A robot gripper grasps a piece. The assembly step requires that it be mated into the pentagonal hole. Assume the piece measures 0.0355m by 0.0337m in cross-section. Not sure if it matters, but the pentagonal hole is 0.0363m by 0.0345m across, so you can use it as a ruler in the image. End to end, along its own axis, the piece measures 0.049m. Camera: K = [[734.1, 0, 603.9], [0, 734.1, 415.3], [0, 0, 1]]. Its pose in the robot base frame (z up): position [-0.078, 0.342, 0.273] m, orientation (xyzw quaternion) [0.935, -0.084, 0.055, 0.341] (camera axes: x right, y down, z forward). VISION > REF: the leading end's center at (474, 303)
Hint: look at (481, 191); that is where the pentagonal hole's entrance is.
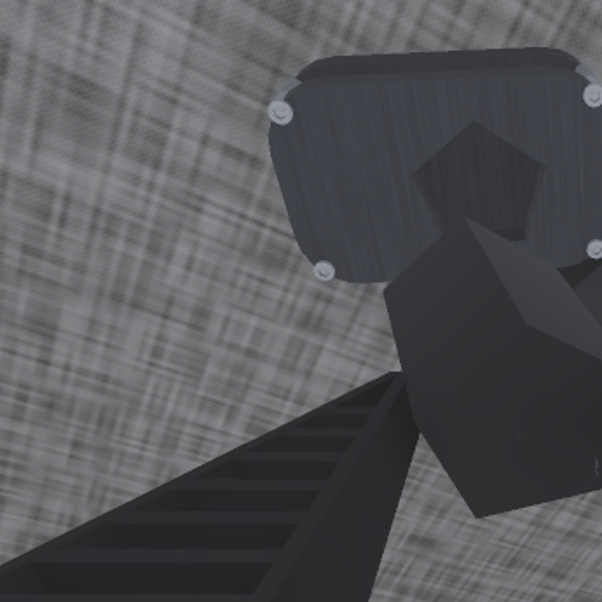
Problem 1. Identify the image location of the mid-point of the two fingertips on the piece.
(522, 403)

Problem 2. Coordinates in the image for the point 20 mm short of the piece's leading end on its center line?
(494, 346)

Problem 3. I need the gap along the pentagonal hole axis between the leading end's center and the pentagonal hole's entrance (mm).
62.3

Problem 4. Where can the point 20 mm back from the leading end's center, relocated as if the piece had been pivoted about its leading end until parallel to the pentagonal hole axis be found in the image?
(476, 357)

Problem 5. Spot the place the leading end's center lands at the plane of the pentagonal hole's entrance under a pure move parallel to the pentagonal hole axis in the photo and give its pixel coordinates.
(468, 187)

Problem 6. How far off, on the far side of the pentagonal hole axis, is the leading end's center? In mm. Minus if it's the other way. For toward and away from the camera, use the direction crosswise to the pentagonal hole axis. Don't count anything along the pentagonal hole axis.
-1.3

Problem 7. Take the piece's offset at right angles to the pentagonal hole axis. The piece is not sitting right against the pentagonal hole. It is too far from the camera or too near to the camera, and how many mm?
Too near to the camera, by 1.3 mm.

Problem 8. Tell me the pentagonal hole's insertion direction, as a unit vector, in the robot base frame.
[0.00, 0.00, -1.00]

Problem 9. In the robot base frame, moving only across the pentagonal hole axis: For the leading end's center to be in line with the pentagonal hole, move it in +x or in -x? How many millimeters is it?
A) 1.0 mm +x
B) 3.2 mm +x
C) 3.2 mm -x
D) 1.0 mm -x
B

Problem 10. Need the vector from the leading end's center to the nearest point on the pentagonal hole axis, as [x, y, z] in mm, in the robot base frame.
[3.2, -1.9, 0.0]

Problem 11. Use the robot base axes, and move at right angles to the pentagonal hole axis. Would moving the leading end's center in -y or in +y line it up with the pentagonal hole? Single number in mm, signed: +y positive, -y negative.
-1.9

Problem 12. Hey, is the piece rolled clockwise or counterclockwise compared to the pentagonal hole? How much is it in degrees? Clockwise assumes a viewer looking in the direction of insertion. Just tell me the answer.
1.0° clockwise

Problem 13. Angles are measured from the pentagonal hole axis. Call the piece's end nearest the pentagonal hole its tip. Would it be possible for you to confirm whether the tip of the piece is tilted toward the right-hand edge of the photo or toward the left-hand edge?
It is tilted toward the left-hand edge.

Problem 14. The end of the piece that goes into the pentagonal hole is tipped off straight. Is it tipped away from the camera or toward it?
away

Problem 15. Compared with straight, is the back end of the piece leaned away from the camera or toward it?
Toward the camera

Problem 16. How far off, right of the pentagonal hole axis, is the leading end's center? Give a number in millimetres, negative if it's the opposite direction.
-3.5

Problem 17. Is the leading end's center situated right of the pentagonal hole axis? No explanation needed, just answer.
no
